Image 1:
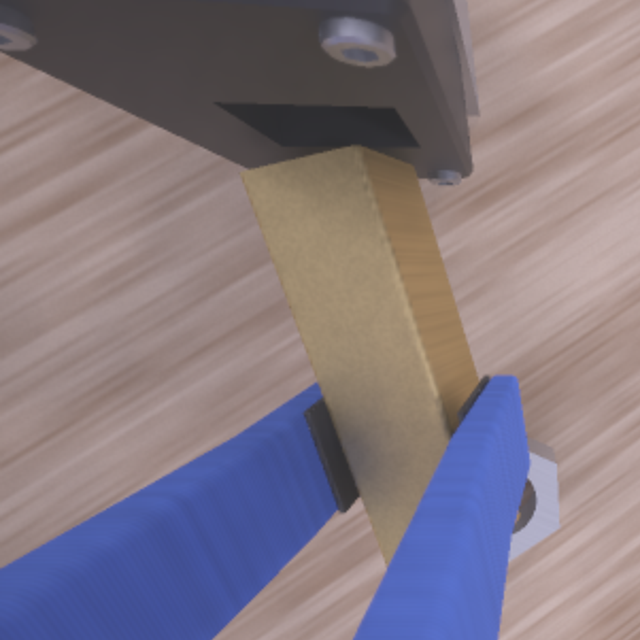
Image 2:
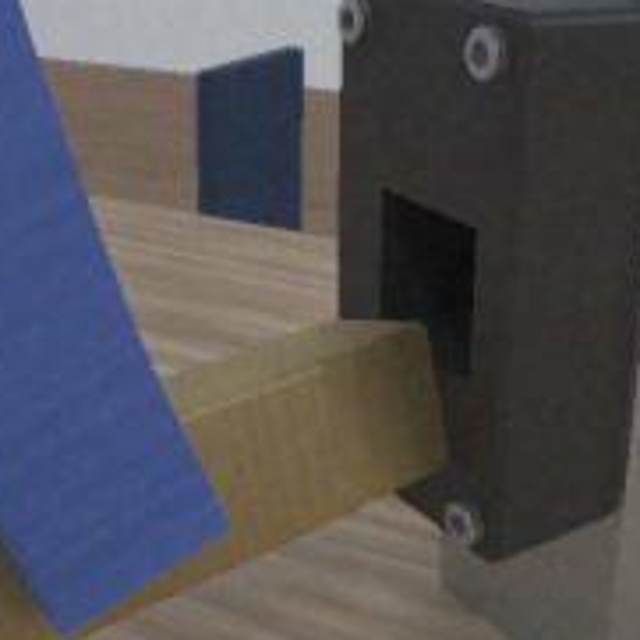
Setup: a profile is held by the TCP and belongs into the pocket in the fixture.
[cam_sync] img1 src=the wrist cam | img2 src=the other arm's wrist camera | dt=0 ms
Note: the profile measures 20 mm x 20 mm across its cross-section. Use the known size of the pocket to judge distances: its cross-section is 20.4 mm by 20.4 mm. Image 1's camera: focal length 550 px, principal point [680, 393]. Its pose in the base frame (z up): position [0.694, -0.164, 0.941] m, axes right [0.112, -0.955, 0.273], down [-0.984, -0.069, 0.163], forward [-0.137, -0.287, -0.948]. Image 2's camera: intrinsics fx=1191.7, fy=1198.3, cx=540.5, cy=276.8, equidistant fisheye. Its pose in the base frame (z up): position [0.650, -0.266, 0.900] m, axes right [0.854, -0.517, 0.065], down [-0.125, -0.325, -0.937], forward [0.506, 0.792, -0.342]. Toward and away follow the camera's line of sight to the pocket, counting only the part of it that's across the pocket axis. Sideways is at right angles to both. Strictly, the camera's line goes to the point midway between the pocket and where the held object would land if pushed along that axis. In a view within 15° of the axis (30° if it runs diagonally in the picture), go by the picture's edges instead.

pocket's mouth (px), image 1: [332, 128]
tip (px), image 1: [334, 169]
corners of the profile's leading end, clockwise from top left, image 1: [234, 173], [357, 144], [416, 166], [316, 189]
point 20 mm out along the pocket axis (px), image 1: [355, 269]
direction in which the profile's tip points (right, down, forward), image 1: [-0.21, -0.95, -0.23]
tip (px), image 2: [387, 391]
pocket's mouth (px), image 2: [424, 282]
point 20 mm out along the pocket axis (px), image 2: [291, 313]
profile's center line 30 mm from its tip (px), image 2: [211, 462]
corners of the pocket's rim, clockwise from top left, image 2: [382, 187], [476, 229], [469, 382], [379, 329]
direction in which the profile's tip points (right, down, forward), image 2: [0.64, -0.23, 0.74]
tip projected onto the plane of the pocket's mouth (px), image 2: [400, 387]
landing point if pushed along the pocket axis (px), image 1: [332, 157]

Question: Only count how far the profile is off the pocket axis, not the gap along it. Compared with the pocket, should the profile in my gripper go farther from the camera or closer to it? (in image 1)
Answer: It should go closer to the camera.

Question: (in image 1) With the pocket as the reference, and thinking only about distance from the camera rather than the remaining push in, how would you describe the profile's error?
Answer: Further from the camera than the target

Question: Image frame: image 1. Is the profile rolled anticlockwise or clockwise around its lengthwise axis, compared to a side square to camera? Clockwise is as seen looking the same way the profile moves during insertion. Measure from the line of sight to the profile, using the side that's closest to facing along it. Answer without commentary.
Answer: anticlockwise

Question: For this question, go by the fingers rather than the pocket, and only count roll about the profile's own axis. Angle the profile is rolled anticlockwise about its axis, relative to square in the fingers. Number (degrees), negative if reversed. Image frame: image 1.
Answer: 0

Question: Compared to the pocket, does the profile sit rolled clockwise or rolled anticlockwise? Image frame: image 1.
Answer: anticlockwise
